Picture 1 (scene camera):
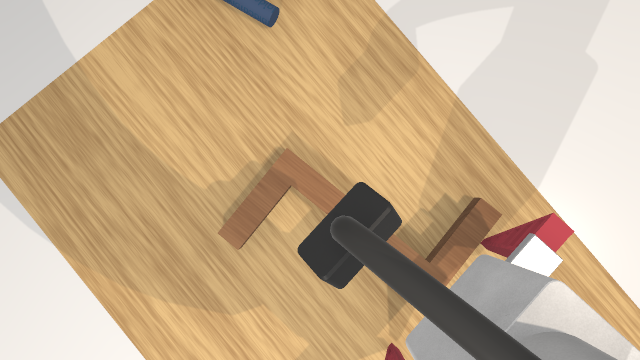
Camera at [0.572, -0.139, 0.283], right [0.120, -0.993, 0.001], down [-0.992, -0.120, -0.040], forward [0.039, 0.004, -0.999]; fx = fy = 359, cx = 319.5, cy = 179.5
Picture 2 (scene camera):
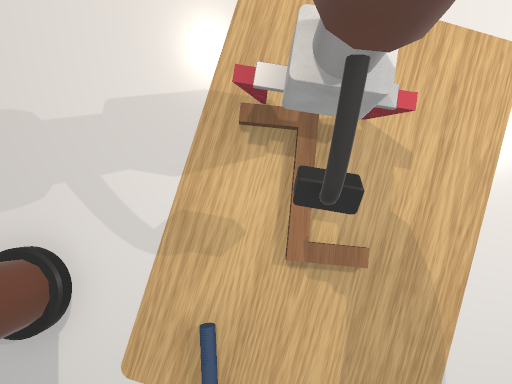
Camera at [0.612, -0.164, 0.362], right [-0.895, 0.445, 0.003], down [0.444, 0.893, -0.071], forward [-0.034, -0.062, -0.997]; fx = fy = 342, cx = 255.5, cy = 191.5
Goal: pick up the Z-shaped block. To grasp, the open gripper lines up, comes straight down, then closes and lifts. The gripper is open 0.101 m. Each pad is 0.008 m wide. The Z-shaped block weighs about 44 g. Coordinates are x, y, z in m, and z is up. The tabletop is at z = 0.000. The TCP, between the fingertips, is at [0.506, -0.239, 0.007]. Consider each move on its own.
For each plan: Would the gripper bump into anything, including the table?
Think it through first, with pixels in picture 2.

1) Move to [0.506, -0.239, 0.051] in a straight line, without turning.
Path of the gripper's tip: [313, 108] to [321, 93]
Height above the table: 0.007 m to 0.051 m
Nothing is in the way.
Answer: No

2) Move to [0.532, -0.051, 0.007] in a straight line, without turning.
Path of the gripper's tip: [313, 108] to [373, 280]
Height above the table: 0.007 m to 0.007 m
After 0.003 m, a finger hits the Z-shaped block at [266, 105].
Answer: Yes

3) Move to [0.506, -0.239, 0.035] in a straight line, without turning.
Path of the gripper's tip: [313, 108] to [318, 99]
Height above the table: 0.007 m to 0.035 m
Nothing is in the way.
Answer: No

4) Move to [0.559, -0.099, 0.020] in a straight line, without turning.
Path of the gripper's tip: [313, 108] to [332, 251]
Height above the table: 0.007 m to 0.020 m
After 0.003 m, a finger hits the Z-shaped block at [266, 105].
Answer: Yes
